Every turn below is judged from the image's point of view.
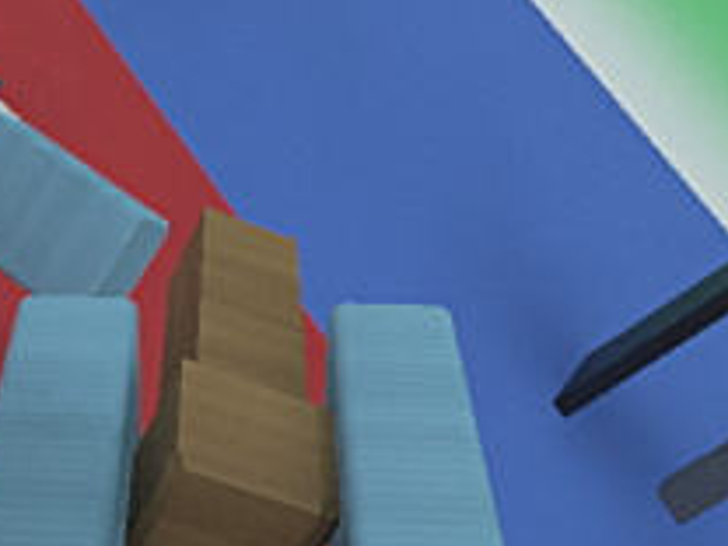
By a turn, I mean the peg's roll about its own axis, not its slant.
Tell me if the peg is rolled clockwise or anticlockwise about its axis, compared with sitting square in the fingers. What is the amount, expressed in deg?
Clockwise, 21.9°
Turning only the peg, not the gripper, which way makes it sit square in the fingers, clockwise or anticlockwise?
Anticlockwise
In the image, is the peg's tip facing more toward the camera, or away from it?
Away
